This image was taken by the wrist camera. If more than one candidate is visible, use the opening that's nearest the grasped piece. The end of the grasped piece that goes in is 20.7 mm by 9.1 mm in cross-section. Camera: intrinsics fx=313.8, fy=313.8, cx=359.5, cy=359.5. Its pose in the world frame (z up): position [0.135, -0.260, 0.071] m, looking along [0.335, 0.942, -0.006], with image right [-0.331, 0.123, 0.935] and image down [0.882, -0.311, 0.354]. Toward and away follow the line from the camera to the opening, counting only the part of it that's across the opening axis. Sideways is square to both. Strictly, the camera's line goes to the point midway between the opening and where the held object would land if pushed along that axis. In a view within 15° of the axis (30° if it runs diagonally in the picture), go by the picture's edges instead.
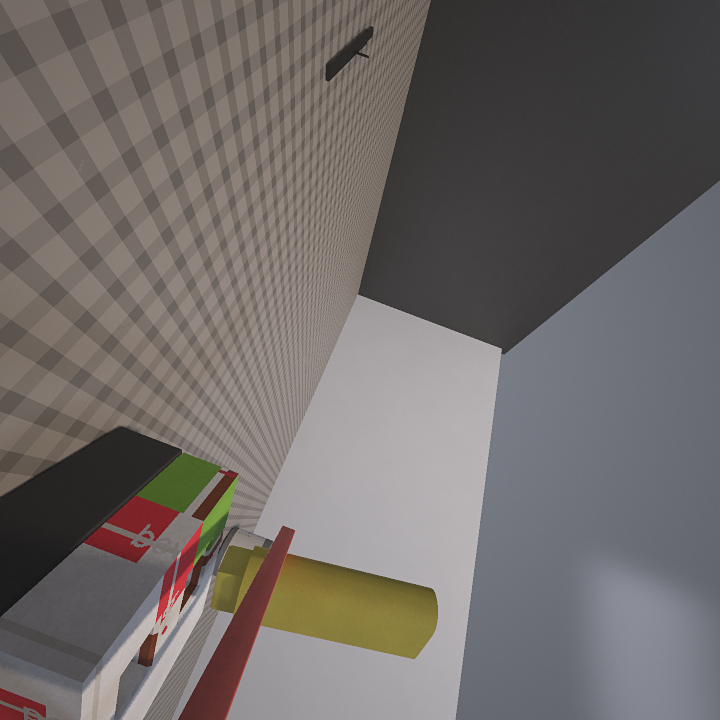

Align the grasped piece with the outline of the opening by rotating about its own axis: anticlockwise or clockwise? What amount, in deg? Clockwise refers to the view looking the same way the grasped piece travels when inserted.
clockwise, 3°

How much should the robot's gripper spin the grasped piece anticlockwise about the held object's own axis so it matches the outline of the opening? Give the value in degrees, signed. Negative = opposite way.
-3

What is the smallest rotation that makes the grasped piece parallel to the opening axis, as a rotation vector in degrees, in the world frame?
[6, 2, 0]

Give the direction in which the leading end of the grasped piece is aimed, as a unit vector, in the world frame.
[0.03, -0.11, -0.99]

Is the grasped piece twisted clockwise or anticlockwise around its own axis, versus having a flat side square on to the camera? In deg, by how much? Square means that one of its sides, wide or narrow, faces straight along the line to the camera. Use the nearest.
clockwise, 29°

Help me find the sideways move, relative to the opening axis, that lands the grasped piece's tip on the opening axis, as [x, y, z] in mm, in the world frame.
[0.4, -3.7, 0.0]

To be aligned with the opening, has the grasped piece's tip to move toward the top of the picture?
no

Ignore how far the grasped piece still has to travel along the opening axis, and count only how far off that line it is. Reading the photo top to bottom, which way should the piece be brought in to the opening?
Toward the bottom

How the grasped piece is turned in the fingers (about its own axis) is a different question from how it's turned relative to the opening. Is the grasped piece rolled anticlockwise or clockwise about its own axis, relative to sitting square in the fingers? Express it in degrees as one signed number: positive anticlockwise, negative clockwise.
+23

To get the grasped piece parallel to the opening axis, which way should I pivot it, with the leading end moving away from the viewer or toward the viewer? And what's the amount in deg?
away, 2°

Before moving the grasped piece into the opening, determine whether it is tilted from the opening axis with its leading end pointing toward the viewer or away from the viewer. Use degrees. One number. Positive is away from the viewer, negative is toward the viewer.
-2
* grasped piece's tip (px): (219, 576)
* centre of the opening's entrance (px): (195, 581)
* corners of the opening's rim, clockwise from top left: (210, 542), (199, 586), (178, 620), (189, 574)
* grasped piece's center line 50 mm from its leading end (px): (358, 608)
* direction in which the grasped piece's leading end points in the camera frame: [-0.95, -0.29, -0.09]
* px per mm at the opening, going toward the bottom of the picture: 4.0
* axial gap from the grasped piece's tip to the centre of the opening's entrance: 6 mm
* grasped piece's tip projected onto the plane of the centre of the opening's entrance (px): (201, 569)
